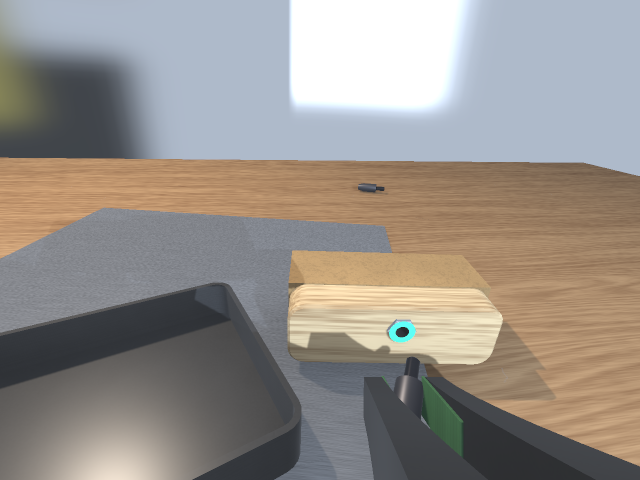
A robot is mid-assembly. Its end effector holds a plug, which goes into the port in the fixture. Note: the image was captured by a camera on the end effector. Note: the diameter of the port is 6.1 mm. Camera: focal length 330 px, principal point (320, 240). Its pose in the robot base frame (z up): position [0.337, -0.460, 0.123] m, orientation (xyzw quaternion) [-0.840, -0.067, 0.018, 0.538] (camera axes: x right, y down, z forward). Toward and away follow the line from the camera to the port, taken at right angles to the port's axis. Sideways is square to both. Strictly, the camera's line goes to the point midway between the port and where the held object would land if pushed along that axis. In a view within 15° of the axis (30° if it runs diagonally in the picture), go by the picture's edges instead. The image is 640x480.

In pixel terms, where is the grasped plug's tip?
(413, 359)

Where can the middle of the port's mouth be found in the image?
(402, 332)

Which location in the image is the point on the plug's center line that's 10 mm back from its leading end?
(410, 381)

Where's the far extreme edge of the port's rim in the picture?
(404, 337)

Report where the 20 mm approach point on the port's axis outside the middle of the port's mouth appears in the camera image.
(415, 366)

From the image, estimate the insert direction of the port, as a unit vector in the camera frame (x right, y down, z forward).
[-0.02, -0.42, 0.91]

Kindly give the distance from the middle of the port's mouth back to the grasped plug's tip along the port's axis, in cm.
1.51

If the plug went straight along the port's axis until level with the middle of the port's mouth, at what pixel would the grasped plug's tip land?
(404, 334)

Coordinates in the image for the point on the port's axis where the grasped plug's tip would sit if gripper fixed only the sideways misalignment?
(411, 357)

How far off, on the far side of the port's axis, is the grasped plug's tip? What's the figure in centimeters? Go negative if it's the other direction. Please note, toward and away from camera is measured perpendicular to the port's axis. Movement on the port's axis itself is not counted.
0.15

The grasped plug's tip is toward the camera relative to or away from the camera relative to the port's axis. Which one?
away

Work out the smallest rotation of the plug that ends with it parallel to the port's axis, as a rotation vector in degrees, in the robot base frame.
[-13, -2, 21]

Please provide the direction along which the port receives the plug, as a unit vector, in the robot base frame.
[-0.15, 0.99, 0.00]

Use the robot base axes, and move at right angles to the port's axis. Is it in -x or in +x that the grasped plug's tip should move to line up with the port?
-x
